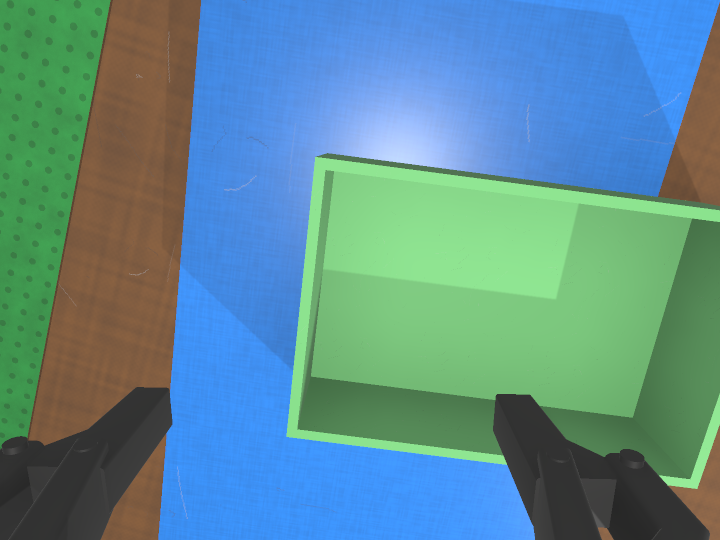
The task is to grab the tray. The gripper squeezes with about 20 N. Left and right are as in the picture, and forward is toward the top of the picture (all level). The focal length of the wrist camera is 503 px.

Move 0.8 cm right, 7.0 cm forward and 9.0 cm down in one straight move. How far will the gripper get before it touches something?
About 7.7 cm

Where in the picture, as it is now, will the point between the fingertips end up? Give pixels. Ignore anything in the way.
(366, 141)

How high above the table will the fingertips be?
1.5 cm

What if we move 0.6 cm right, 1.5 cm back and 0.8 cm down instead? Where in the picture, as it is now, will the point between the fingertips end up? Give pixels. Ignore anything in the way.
(353, 442)

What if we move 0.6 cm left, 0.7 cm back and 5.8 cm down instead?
(328, 349)

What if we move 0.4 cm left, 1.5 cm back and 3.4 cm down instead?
(328, 396)

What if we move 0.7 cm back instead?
(331, 434)
